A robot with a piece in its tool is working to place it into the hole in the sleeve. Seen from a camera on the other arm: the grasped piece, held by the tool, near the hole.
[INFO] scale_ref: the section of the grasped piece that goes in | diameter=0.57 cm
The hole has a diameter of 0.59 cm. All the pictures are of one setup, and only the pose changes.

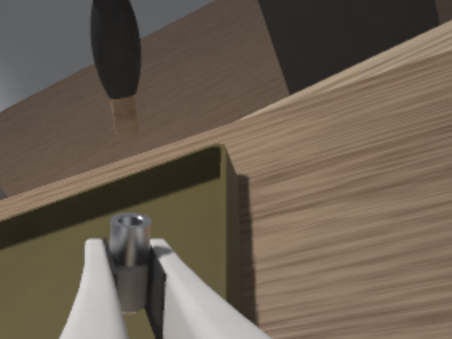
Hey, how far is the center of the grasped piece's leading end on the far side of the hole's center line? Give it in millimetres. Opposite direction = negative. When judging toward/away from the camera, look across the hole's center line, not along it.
4.3
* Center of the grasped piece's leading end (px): [127, 132]
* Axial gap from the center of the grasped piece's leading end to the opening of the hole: 20.1 mm

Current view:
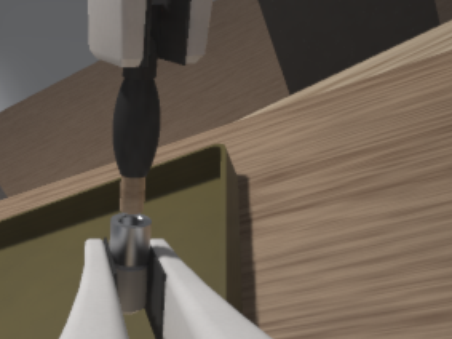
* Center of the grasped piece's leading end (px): [131, 210]
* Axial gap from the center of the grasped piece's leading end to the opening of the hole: 2.6 mm

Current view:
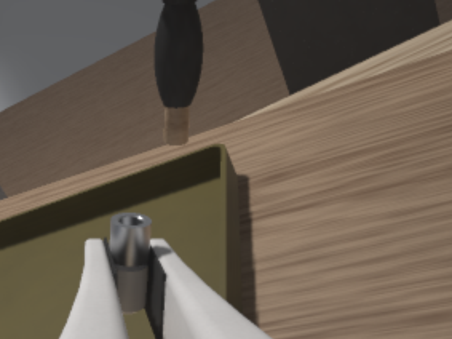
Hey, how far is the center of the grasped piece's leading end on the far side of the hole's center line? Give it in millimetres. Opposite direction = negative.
7.2
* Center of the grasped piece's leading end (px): [176, 141]
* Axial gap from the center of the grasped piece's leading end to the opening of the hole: 17.6 mm

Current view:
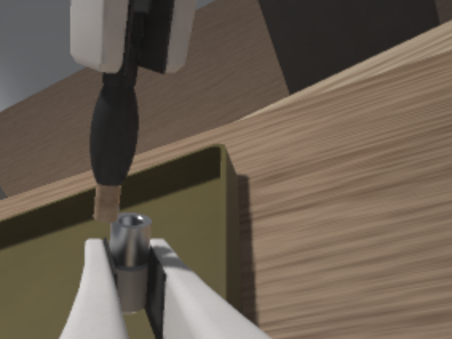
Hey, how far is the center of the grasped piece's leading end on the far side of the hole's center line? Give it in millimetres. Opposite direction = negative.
-3.4
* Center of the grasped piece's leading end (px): [105, 218]
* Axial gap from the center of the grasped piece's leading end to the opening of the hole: 1.5 mm

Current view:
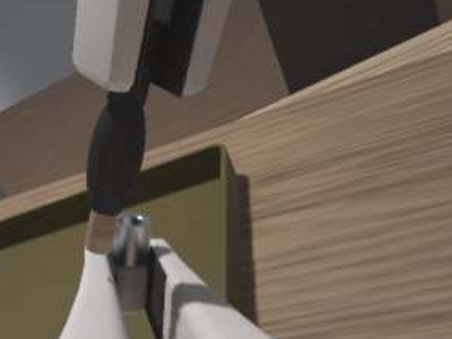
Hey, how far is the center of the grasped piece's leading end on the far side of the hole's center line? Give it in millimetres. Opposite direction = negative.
-21.6
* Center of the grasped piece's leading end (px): [98, 248]
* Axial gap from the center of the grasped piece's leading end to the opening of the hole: 2.3 mm

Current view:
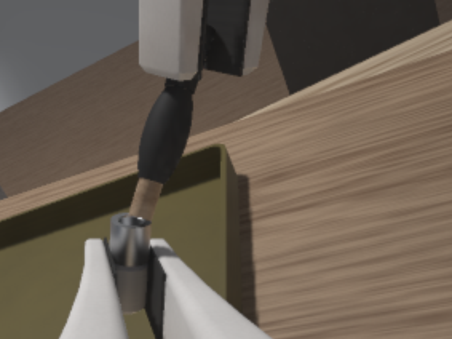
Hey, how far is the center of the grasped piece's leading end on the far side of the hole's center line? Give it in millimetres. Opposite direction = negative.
-1.5
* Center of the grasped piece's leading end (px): [139, 218]
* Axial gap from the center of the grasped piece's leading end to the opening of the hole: 1.3 mm

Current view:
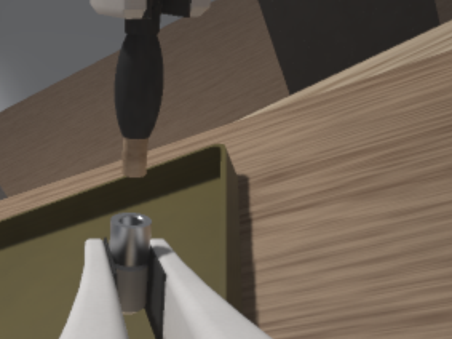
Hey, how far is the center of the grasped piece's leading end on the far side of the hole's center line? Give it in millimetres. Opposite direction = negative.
0.0
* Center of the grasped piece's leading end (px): [133, 173]
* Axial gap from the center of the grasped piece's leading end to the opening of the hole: 11.6 mm

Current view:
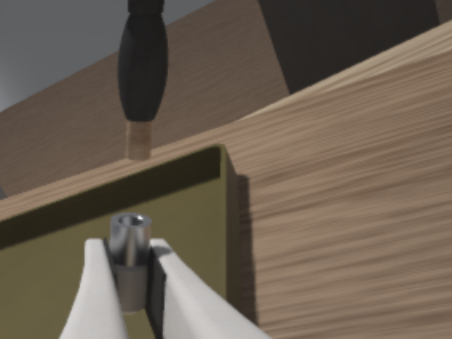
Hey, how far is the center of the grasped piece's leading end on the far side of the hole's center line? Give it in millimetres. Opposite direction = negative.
-1.0
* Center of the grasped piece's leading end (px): [138, 156]
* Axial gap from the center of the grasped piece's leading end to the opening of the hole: 16.0 mm
